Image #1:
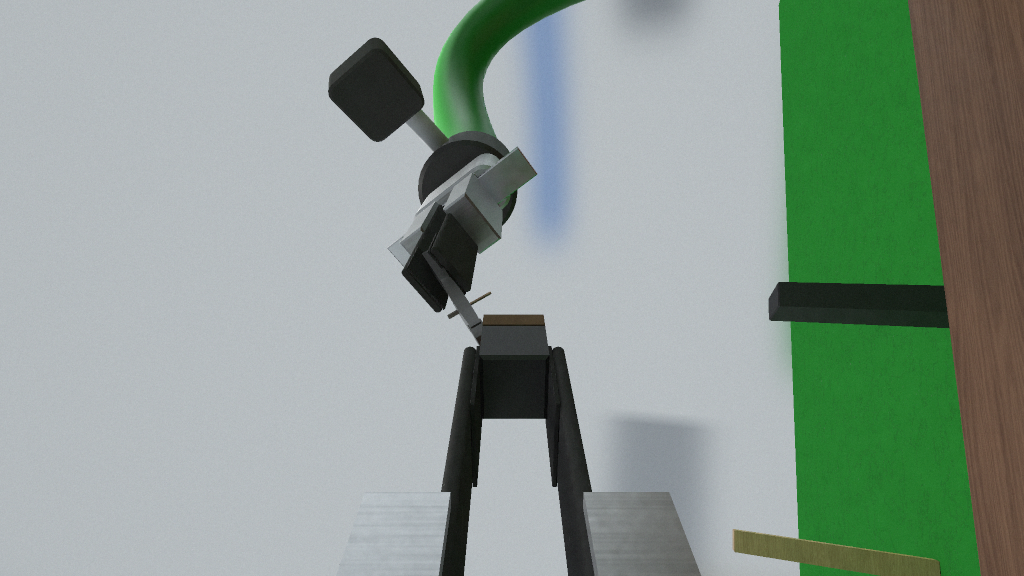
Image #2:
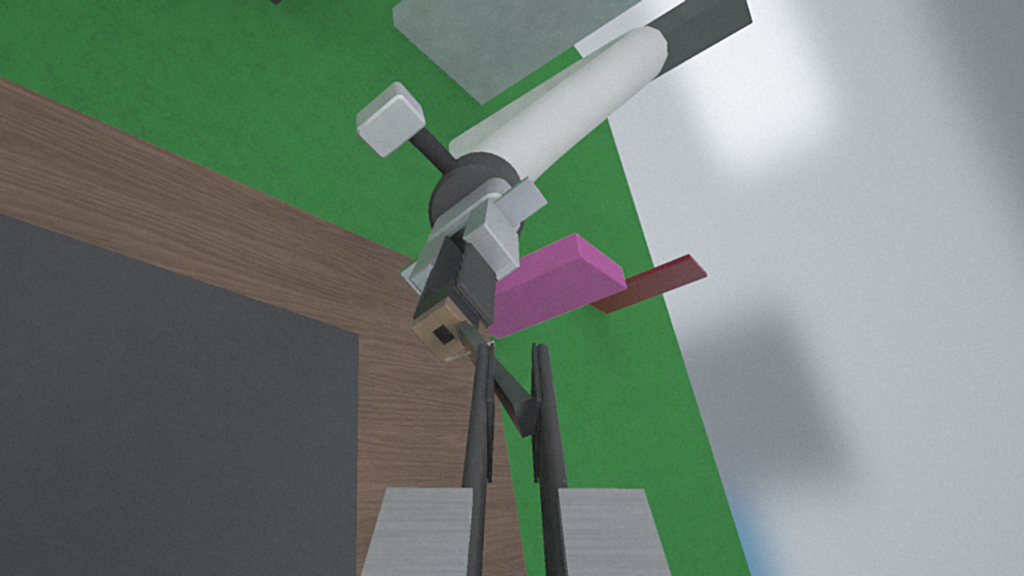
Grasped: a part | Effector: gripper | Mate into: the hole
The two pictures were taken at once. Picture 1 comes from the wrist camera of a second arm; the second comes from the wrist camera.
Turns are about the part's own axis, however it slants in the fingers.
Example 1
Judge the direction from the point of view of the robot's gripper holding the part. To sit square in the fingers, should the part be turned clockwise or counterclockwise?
clockwise
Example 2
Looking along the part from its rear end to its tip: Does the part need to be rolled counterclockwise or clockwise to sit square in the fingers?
clockwise
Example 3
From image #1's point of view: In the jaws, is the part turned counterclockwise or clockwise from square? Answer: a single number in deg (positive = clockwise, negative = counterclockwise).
15
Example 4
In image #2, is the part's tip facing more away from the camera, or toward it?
away
